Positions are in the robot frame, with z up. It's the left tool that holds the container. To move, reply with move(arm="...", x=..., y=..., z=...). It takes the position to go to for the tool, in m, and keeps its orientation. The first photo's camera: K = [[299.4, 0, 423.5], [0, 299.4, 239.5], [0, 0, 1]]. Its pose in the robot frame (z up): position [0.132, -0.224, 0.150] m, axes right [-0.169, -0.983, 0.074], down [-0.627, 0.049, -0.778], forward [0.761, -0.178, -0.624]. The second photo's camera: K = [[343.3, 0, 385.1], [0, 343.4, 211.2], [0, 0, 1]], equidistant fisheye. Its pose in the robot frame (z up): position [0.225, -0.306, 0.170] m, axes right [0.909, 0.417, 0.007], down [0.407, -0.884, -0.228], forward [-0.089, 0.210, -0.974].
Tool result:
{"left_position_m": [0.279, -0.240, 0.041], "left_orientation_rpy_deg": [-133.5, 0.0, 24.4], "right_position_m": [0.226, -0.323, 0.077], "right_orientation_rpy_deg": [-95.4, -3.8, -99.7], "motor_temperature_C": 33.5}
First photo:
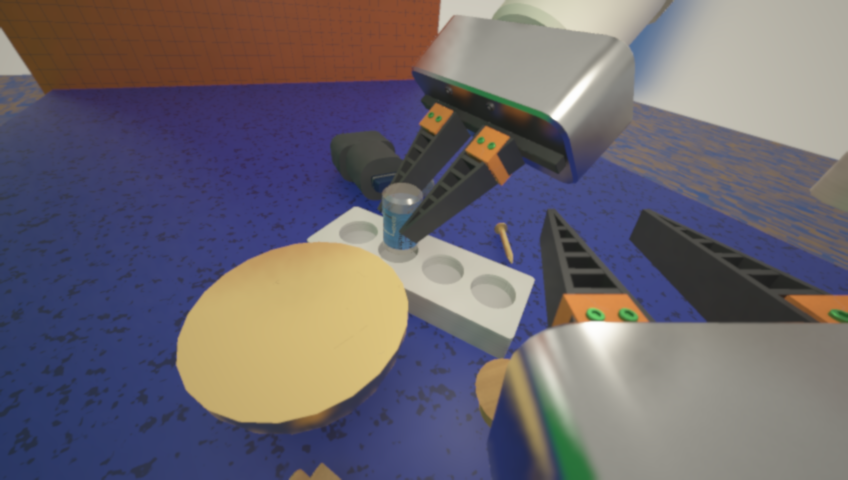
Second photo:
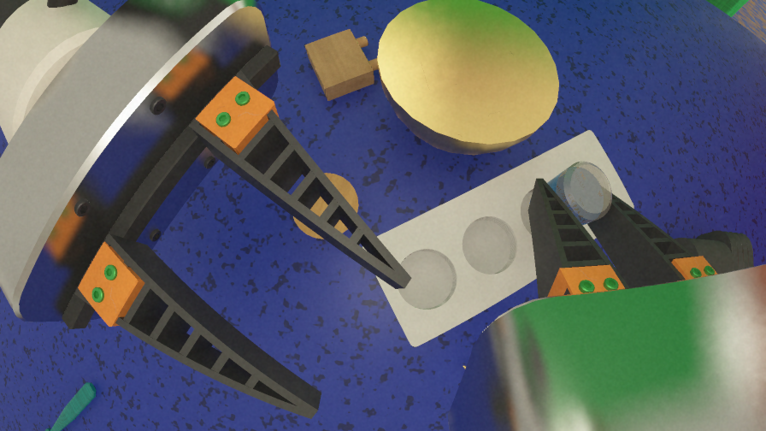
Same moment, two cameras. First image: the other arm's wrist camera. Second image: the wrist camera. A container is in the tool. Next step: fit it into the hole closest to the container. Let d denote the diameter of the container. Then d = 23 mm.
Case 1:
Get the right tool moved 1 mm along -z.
move(arm="right", x=0.226, y=-0.323, z=0.076)
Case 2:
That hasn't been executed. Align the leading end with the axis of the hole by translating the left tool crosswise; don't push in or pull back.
move(arm="left", x=0.280, y=-0.239, z=0.041)
